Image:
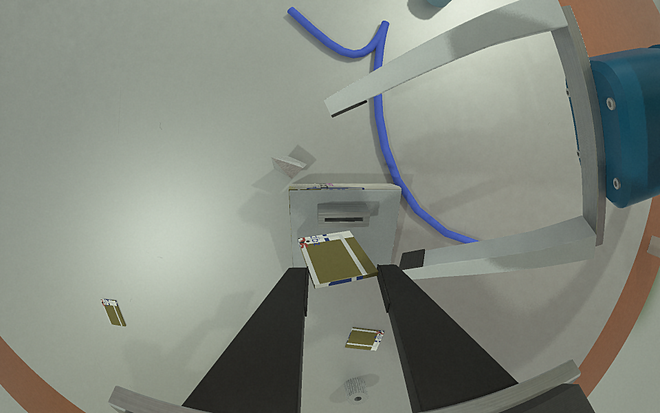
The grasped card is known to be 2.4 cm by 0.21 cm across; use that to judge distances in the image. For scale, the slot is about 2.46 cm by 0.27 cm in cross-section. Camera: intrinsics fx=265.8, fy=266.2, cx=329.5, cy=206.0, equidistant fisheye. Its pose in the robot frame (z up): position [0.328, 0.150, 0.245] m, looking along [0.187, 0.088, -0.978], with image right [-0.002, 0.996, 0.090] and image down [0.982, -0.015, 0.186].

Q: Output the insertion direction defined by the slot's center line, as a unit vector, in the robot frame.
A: [-0.24, 0.00, -0.97]
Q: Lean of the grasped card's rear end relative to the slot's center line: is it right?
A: Yes
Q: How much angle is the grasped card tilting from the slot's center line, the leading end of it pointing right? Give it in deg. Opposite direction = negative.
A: -10.8
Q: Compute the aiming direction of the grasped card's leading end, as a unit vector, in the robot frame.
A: [-0.22, -0.19, -0.96]
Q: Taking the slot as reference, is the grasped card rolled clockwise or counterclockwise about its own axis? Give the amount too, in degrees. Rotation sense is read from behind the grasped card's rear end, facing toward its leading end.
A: Counterclockwise, 1.8 deg
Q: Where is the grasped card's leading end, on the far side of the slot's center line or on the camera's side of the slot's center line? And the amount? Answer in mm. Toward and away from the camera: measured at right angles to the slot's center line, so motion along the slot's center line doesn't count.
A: Camera's side, 18.3 mm
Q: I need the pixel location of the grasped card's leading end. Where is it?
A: [324, 236]
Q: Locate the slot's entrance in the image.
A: [344, 219]
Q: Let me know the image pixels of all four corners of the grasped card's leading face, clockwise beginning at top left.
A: [297, 238], [349, 230], [349, 234], [298, 242]
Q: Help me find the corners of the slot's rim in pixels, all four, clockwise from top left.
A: [324, 218], [363, 217], [363, 221], [324, 222]
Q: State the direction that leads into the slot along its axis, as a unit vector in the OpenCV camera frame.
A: [-0.09, -0.41, 0.91]
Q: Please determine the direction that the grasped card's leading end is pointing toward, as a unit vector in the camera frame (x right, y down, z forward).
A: [-0.28, -0.40, 0.88]
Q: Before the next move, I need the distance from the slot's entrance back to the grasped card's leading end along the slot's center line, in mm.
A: 44.7 mm
